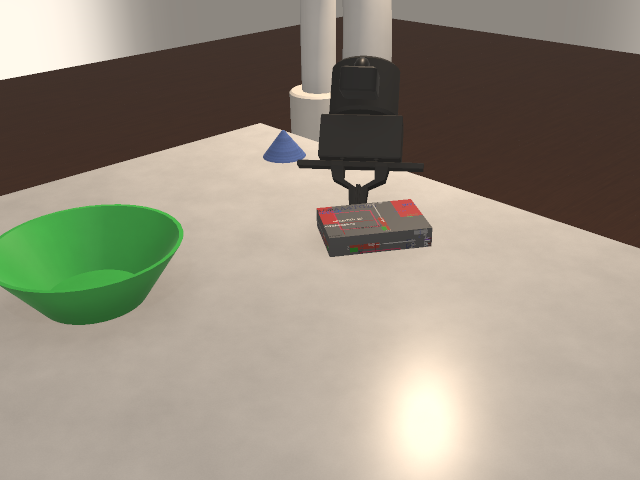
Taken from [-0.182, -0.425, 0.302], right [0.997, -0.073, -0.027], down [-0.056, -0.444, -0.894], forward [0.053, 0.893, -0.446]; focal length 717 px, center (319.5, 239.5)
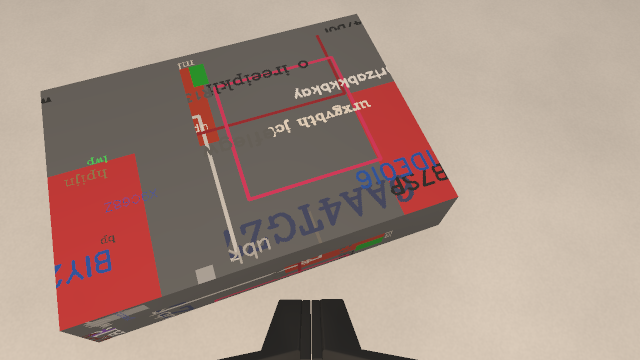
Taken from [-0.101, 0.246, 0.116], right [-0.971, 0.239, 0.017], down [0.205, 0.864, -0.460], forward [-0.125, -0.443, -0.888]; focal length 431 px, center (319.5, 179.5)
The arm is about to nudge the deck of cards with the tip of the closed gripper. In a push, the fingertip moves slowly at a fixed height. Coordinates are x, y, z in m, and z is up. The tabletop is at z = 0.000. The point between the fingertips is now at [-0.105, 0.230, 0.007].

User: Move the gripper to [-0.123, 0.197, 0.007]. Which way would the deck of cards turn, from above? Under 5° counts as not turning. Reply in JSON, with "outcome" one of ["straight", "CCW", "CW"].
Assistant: {"outcome": "CCW"}

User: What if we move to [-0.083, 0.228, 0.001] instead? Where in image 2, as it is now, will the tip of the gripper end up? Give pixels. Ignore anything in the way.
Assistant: [225, 342]
